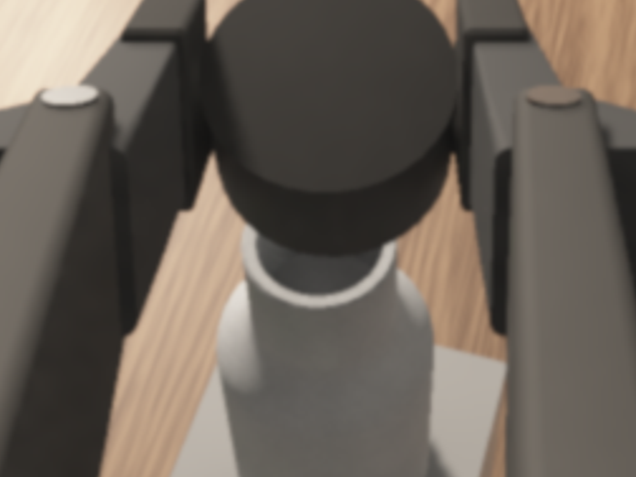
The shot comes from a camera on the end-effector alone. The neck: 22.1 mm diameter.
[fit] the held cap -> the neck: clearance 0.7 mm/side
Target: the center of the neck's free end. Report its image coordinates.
(319, 240)
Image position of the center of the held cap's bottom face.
(334, 148)
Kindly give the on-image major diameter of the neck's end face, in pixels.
151 px
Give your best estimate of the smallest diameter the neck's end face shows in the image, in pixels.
125 px
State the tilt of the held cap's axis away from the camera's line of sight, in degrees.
28 degrees
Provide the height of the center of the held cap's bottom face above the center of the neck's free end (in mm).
32.9 mm
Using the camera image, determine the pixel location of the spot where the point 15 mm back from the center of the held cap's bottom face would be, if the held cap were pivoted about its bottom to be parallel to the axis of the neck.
(330, 64)
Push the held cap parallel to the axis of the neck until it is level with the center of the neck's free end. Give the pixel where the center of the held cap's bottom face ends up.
(340, 296)
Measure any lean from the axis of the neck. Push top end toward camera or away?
away
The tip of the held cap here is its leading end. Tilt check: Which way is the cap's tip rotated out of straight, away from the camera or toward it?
The tip is rotated 10° away from the camera.
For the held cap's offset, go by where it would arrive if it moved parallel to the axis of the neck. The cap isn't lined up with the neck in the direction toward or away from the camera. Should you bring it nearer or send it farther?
Farther
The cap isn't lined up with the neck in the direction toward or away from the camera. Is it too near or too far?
Too near
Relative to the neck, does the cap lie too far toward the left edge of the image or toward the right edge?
It lies too far toward the right edge.
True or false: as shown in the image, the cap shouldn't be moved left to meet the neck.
False
